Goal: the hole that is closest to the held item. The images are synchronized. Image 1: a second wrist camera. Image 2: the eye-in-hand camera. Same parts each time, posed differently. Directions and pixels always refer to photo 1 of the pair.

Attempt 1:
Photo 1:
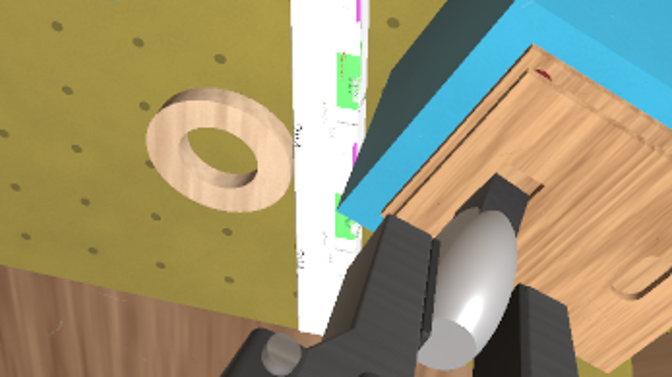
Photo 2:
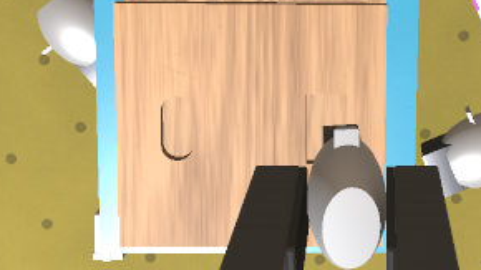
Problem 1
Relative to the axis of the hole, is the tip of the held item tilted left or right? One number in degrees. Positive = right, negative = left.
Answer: 8
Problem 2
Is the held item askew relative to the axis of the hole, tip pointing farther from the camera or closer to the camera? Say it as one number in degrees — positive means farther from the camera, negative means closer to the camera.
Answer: -2
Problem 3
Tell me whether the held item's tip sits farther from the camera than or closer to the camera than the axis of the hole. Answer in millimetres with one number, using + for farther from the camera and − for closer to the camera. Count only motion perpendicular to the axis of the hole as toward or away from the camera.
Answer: -4.8
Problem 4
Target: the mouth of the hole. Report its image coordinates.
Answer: (500, 197)
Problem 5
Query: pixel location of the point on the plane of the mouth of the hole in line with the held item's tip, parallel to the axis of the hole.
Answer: (496, 179)
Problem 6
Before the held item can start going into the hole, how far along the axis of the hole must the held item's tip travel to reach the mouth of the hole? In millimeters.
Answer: 5.7 mm

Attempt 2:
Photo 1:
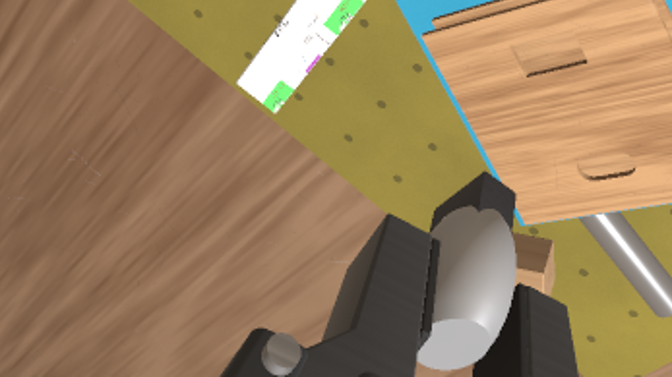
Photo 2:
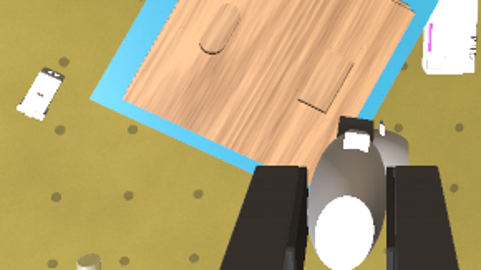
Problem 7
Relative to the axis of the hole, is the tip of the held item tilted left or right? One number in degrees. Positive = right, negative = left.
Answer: -11
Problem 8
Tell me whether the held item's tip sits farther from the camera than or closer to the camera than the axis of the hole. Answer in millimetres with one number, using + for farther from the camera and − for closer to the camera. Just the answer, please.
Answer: 2.7
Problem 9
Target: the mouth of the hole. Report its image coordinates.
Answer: (548, 54)
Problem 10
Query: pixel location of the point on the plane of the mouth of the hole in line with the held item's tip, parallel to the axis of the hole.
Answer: (535, 58)
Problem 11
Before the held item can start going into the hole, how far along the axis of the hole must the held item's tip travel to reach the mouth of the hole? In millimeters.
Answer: 47.8 mm
